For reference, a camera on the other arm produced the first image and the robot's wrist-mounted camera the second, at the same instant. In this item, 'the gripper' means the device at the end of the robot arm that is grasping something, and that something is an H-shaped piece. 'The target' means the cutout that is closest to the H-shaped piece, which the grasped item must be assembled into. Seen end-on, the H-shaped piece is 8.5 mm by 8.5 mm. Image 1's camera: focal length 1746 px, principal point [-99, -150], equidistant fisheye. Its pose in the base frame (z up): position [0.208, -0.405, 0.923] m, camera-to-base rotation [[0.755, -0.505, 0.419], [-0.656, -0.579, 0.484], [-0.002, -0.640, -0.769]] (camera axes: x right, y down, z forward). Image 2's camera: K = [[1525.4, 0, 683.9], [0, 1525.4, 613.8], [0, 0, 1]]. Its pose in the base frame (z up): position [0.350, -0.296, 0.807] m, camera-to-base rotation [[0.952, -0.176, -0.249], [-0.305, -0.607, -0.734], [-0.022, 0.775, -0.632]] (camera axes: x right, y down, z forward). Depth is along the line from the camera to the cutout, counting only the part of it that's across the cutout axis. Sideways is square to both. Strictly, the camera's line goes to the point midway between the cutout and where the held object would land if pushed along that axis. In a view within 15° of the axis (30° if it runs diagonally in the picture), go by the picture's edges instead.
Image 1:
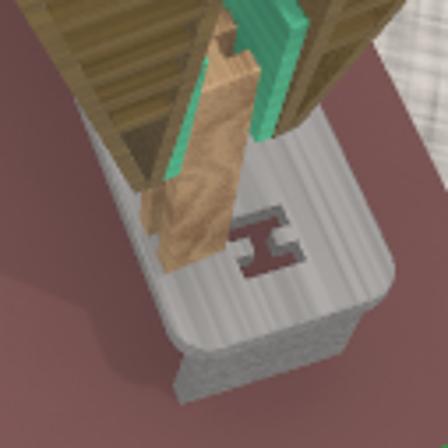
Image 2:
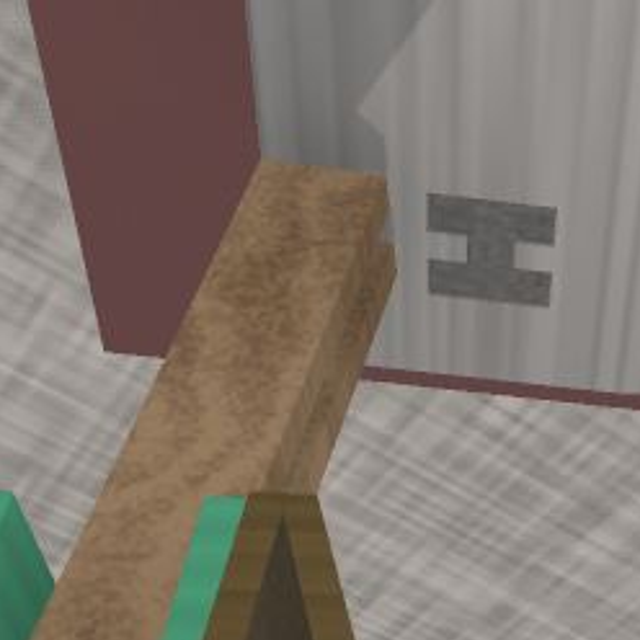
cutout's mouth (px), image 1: [263, 241]
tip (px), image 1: [181, 235]
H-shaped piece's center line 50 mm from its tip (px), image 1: [207, 51]
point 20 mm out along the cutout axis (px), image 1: [291, 166]
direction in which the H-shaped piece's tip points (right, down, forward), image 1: [0.08, 0.58, 0.81]
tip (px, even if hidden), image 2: [333, 214]
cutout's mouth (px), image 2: [490, 253]
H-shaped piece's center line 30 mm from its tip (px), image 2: [195, 541]
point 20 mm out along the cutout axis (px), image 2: [458, 447]
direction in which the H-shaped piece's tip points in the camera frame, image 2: [0.13, -0.79, 0.60]
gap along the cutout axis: 2 mm
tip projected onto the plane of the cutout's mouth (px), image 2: [337, 197]
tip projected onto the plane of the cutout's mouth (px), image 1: [179, 242]

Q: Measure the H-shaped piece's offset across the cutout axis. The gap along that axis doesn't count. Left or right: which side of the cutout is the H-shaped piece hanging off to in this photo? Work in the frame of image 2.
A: left

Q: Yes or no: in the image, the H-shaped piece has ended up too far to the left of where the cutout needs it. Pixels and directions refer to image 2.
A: Yes

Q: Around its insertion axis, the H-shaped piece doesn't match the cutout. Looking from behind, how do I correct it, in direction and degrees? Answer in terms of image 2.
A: Clockwise by 4°

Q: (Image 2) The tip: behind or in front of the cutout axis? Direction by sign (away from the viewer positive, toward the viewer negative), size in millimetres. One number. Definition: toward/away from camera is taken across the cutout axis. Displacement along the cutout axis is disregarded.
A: -1

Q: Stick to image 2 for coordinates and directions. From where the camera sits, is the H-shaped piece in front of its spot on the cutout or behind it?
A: in front

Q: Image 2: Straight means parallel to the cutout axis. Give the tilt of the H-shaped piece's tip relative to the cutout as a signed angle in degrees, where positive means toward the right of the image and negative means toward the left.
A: +5°

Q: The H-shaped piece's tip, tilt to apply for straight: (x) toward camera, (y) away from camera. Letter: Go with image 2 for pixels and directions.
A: y

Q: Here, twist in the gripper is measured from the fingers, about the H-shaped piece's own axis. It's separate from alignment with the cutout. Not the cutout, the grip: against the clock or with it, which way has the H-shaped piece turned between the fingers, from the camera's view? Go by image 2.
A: with

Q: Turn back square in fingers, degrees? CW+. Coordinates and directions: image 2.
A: -3°

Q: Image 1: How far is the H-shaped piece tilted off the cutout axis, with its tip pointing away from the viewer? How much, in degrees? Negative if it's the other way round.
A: 6

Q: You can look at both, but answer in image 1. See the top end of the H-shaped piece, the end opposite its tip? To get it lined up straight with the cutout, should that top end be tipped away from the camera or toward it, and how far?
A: Away from the camera, 6 degrees.
